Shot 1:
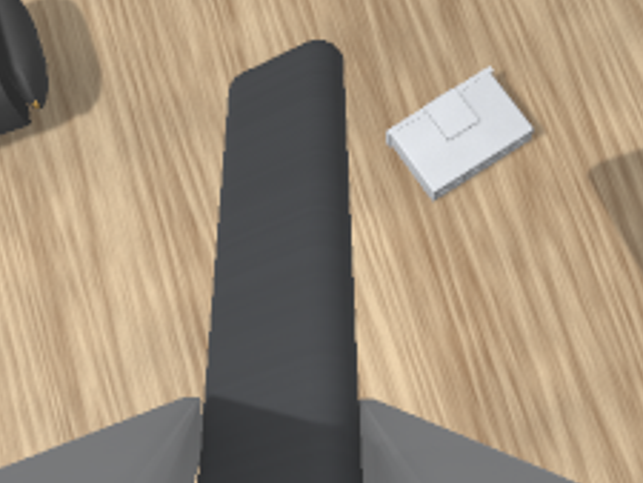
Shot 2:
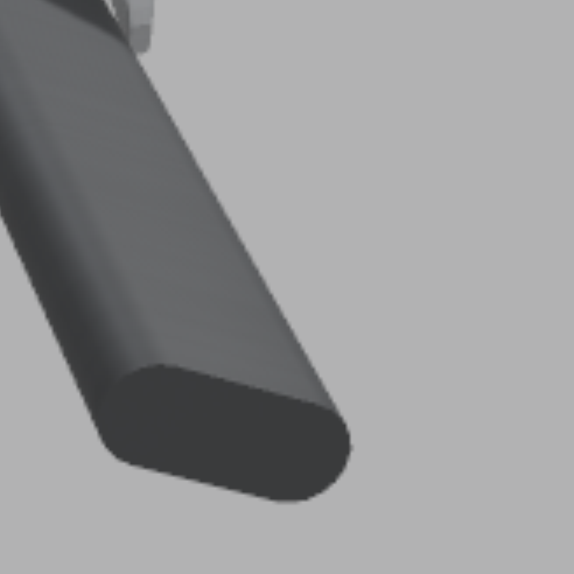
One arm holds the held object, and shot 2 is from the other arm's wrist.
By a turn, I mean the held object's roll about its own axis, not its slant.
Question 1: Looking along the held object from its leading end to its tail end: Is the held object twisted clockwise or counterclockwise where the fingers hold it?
Clockwise
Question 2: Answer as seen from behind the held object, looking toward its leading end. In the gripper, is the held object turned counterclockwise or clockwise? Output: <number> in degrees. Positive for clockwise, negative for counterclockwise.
-29.6
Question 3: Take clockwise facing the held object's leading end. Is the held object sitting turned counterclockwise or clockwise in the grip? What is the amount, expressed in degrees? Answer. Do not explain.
Clockwise, 29.6°
